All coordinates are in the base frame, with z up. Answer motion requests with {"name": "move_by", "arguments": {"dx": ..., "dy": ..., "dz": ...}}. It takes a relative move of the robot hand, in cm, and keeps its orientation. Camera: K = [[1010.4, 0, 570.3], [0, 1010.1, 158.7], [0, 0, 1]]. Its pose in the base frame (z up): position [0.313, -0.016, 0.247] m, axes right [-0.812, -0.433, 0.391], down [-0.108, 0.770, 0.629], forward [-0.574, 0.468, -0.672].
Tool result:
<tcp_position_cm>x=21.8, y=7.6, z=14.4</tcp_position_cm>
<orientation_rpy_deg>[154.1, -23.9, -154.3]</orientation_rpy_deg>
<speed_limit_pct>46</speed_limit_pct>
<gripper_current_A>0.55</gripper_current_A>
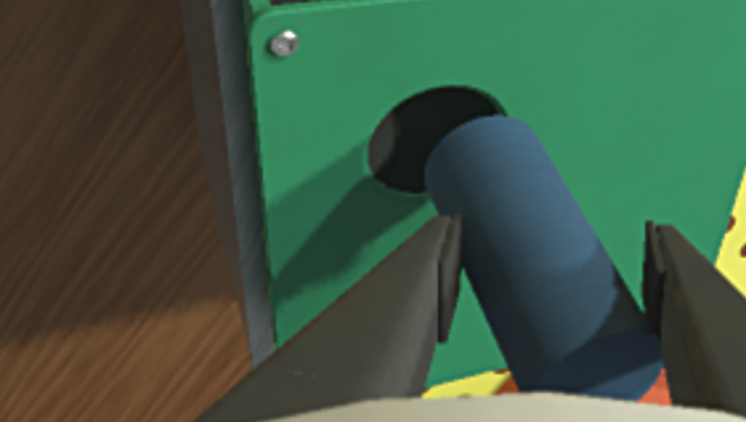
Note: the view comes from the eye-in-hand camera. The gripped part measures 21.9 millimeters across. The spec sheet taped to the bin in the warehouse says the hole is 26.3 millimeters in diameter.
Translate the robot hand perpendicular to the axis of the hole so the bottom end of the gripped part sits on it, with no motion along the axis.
{"name": "move_by", "arguments": {"dx": 0.3, "dy": 0.5, "dz": 0.0}}
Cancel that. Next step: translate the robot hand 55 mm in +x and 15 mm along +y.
{"name": "move_by", "arguments": {"dx": 5.5, "dy": 1.5, "dz": 0.0}}
